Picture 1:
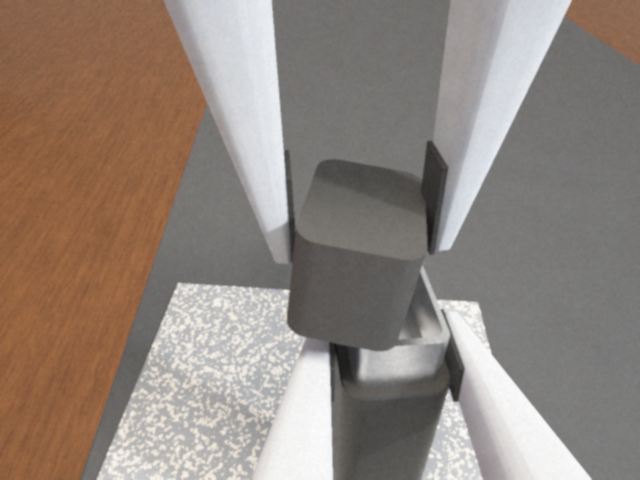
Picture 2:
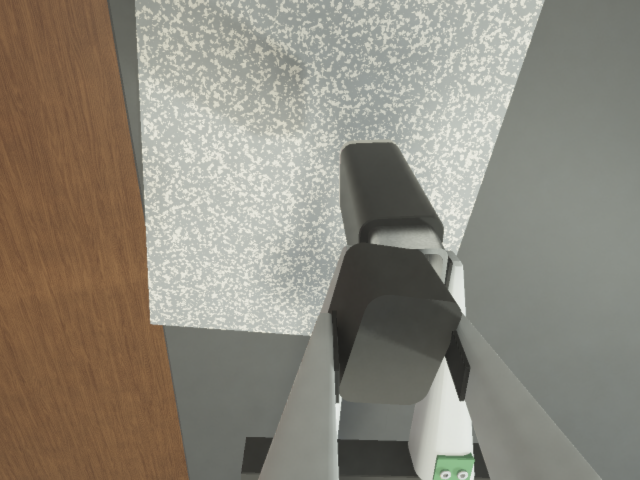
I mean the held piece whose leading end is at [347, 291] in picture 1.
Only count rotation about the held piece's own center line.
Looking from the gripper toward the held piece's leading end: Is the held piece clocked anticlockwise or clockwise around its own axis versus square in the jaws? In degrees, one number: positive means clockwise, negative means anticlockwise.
+14
